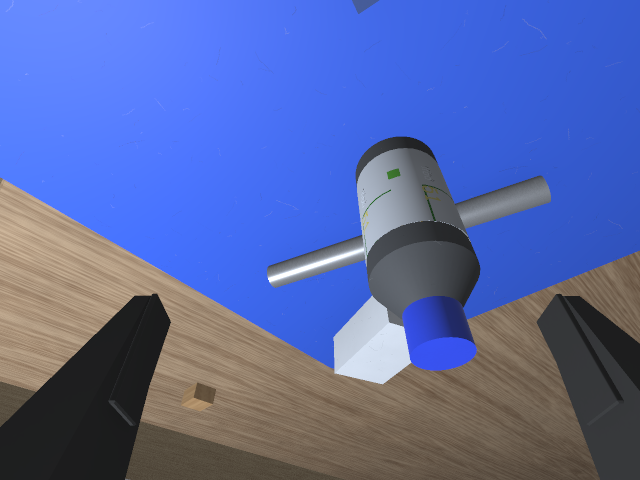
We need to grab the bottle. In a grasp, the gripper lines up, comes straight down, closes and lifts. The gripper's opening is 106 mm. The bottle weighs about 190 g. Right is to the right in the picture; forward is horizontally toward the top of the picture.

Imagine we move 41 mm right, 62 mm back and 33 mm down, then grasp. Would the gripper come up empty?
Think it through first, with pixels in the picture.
Open fingertips: [316, 328] and [547, 328]
Their height above the table: 125 mm
Way in: clear.
The fingers overlap it by 14 mm from their tips.
Width at the pads: 27 mm
Once gripped, the pads press on it head-on.
Weight: about 190 g
Center of mass: [410, 228], 1 mm horizontally from the middle of where it's gripped
The pads can hold that.
Answer: No
